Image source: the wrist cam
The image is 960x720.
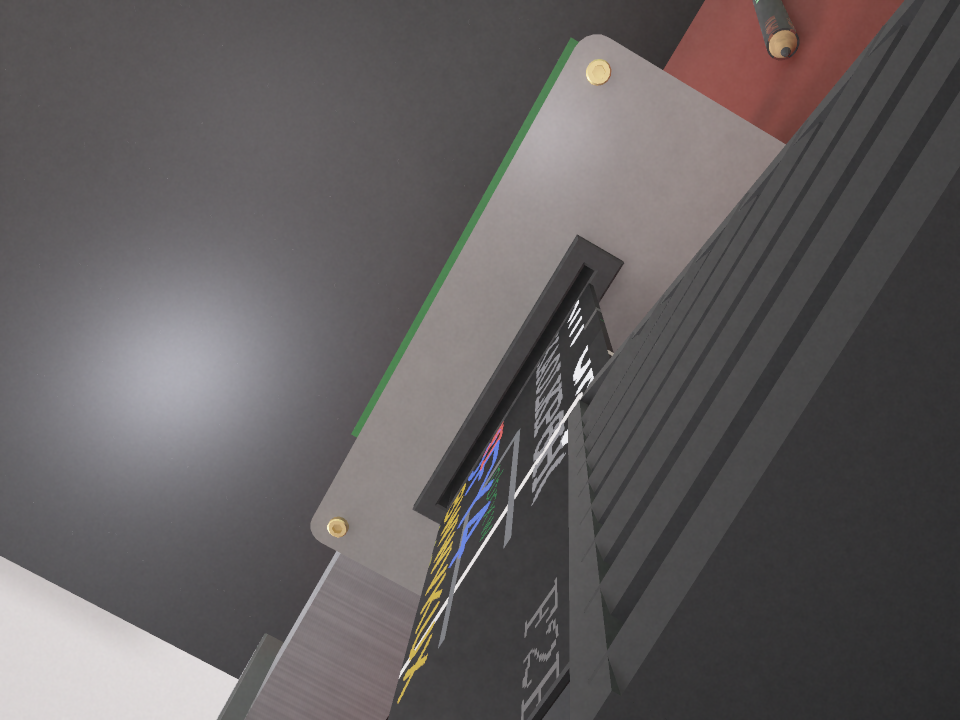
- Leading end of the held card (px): (512, 411)
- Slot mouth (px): (511, 394)
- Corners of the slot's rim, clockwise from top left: (583, 267), (593, 272), (447, 508), (438, 503)
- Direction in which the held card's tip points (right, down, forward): [0.08, -0.28, 0.96]
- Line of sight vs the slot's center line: 19°
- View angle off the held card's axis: 21°
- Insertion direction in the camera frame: [0.08, -0.28, 0.96]
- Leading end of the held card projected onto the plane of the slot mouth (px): (513, 400)
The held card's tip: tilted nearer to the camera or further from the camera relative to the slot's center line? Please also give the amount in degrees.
0°
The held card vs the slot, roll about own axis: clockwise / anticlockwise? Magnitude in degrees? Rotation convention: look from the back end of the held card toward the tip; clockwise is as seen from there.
0°
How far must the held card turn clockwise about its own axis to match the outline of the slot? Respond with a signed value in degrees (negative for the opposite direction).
0
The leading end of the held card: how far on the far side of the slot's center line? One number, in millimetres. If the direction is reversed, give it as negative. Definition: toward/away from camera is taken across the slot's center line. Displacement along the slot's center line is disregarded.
1.2
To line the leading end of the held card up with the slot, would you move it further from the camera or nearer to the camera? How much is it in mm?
1.2 mm nearer
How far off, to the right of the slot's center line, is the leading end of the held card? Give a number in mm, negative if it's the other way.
0.5
